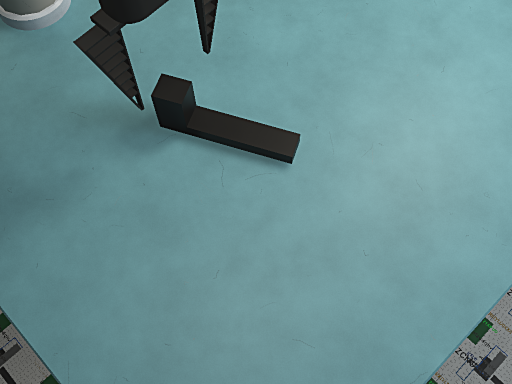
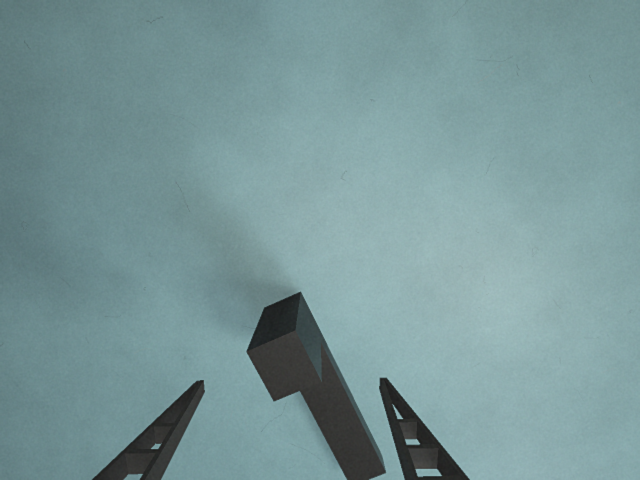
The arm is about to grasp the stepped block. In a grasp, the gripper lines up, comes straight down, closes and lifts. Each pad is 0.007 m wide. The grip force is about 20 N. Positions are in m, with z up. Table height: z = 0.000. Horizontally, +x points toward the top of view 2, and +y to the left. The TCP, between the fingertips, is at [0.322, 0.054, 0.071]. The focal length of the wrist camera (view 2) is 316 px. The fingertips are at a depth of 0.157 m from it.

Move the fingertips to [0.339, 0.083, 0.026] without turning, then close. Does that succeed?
No.

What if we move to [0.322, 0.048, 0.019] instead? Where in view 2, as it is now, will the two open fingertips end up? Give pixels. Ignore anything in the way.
[241, 334] and [373, 333]

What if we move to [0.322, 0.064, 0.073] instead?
[181, 389] and [359, 386]

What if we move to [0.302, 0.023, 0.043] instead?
[275, 384] and [421, 382]

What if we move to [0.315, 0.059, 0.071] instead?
[195, 398] and [369, 395]
